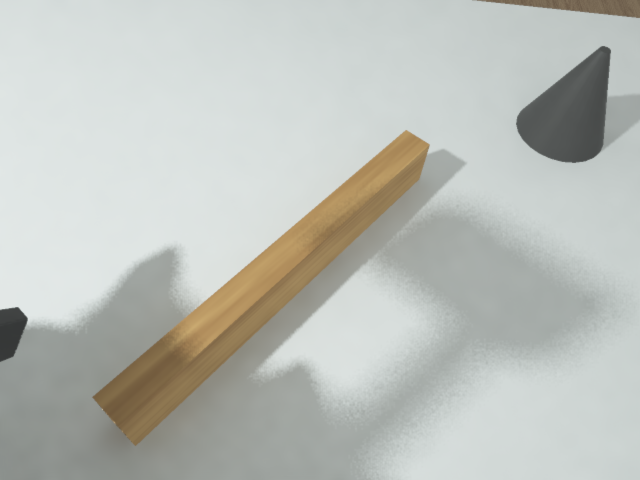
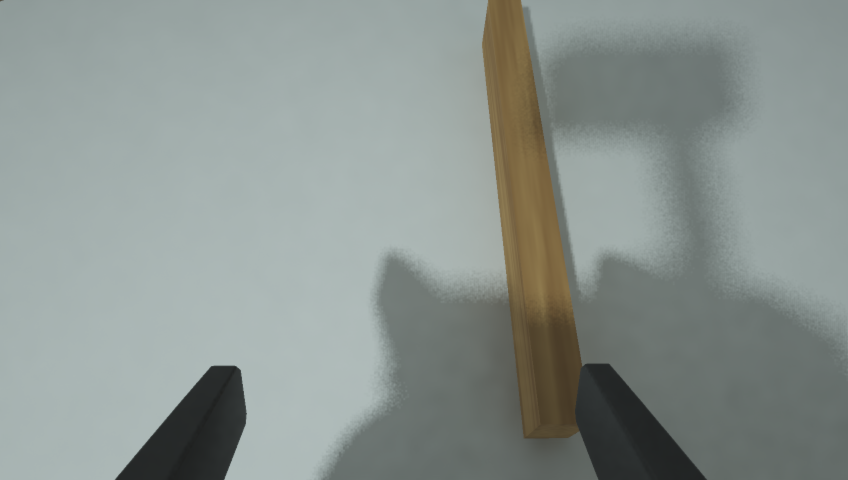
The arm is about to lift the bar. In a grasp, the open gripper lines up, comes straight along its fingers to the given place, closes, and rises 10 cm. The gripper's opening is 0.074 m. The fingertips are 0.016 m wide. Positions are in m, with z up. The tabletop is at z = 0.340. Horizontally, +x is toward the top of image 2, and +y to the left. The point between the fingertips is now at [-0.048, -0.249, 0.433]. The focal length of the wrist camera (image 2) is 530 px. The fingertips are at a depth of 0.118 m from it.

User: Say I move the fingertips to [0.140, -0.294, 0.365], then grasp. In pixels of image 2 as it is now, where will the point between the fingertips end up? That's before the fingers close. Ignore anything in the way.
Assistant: [505, 47]

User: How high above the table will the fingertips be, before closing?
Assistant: 0.025 m

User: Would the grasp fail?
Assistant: No
